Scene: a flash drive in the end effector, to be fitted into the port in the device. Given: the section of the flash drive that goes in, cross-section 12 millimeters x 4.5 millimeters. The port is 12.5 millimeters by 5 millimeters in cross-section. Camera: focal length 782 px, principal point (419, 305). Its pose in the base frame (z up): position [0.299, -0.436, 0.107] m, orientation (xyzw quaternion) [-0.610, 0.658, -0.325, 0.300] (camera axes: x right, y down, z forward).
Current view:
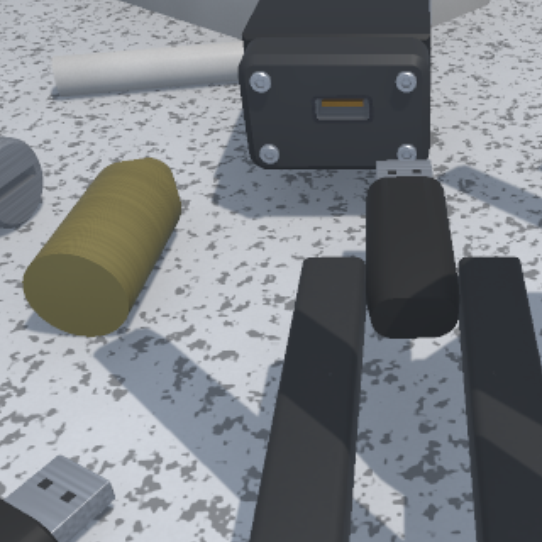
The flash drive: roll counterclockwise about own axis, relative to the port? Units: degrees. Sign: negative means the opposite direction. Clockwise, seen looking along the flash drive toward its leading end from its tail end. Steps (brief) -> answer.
Across its leading end, its midline runs from (376, 169) to (430, 168)
Matched to the port, that would run from (376, 169) to (430, 168)
So it's rolled about 0°
Answer: 0
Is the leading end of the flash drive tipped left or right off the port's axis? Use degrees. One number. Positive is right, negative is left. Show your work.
Leading end at (403, 168)
50 mm back along its center line: (413, 306)
If it were straight, that would be at (401, 307)
The difference has a component of 11.5 px right
At about 5.88 px/mm, that's 11.5 / 5.88 = 2.0 mm
Its tail end leans asin(2.0 / 50) = 2° that way, so its leading end points left
Answer: -2
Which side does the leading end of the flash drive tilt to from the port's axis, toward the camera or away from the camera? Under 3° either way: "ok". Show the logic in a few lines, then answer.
If it were straight, the flash drive would be seen about 28° from end-on
It's seen about 27° from end-on
Its tail end leans 28 - 27 = 1° toward the camera, so its leading end points away from the camera
Answer: ok
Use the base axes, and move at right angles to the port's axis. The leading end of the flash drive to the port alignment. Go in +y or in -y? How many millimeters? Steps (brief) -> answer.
Move right ≈ -15.0 mm, along [-0.07, -0.99, -0.11]
Move away from the camera ≈ -4.1 mm, along [0.01, 0.11, -0.99]
y: -15.0 × -0.99 + -4.1 × 0.11 = 14.4 mm
Answer: 14.4 mm +y
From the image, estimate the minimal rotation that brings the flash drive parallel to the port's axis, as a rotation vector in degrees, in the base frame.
[0, 0, -2]
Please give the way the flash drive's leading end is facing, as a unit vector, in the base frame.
[1.00, -0.03, 0.00]
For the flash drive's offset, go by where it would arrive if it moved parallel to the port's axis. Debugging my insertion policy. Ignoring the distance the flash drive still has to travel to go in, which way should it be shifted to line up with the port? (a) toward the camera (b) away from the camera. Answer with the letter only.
a
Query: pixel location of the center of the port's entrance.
(342, 109)
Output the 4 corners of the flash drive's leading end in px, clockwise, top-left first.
(376, 160), (430, 159), (430, 177), (376, 178)
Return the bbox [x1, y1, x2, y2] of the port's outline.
[315, 99, 369, 119]
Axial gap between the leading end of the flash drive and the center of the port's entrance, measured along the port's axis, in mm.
18.8 mm
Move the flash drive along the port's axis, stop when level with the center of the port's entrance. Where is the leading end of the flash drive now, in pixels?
(404, 131)
